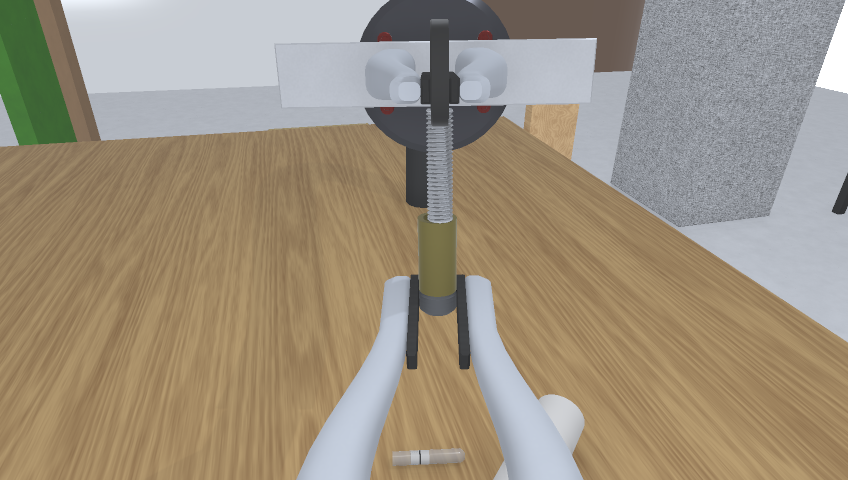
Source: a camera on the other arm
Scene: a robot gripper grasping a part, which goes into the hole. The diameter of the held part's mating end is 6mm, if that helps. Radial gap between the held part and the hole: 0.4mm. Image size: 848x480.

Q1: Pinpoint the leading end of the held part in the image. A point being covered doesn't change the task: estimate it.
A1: (440, 219)
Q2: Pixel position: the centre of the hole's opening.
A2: (437, 217)
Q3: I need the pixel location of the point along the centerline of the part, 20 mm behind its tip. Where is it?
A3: (439, 131)
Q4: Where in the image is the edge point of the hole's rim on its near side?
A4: (437, 221)
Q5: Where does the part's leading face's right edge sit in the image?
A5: (452, 219)
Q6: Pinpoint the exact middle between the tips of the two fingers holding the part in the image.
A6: (440, 90)
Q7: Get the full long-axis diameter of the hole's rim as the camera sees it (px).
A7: 29
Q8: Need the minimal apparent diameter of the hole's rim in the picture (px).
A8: 9
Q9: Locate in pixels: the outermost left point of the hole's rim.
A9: (422, 217)
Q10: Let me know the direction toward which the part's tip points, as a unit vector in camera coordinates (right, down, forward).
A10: [0.02, 0.94, 0.35]
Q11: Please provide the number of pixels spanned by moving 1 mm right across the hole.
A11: 4.3
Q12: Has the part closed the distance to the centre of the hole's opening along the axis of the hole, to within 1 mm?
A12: Yes
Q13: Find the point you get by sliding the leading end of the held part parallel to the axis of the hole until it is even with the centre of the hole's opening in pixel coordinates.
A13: (440, 220)
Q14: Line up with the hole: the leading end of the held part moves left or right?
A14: Left
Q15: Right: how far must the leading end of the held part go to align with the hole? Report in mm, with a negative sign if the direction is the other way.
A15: -1
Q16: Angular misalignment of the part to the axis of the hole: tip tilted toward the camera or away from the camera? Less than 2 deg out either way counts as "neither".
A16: neither
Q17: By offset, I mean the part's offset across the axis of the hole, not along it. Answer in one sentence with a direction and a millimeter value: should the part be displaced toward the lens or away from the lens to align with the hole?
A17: It should be displaced 2 mm away from the lens.
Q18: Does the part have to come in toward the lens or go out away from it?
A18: out
